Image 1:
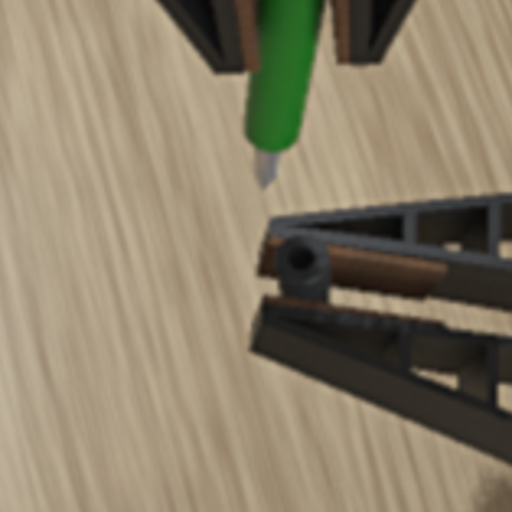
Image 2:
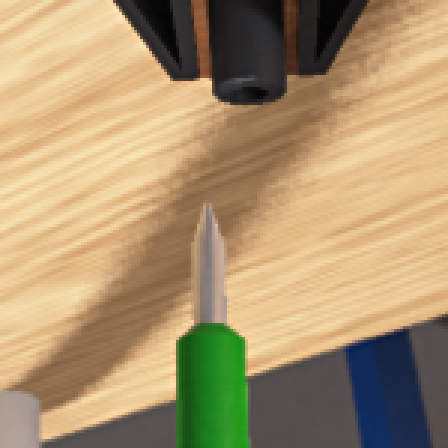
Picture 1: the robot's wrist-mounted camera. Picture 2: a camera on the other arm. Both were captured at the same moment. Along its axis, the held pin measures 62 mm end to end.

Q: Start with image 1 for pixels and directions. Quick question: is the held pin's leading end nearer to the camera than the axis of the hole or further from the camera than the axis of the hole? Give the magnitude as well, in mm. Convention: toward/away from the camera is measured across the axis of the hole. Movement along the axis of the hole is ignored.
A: Further, 7.8 mm

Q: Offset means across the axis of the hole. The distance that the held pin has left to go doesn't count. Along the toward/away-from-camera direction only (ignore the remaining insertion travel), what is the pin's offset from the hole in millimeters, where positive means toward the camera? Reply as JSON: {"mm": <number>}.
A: {"mm": -7.8}

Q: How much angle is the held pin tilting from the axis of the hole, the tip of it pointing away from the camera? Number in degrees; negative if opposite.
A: 2

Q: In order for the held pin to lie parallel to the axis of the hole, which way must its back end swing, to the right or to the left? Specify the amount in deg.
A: Left, 8°

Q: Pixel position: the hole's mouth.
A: [301, 258]

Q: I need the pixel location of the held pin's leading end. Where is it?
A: [262, 188]

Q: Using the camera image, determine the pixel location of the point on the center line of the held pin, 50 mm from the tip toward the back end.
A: [289, 14]

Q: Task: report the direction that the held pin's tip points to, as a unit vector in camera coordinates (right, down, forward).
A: [-0.02, 0.30, 0.95]

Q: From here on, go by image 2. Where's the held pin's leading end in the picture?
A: [207, 201]

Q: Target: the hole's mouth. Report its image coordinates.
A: [249, 93]

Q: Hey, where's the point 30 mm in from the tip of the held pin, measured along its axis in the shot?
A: [212, 412]

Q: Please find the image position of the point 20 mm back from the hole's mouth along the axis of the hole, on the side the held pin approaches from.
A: [255, 235]

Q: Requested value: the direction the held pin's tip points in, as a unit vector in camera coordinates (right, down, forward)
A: [-0.01, -0.97, 0.25]

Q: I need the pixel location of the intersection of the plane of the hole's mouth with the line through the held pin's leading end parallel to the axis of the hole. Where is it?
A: [204, 111]

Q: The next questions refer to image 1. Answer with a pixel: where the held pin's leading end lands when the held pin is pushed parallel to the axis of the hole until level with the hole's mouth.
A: [267, 224]
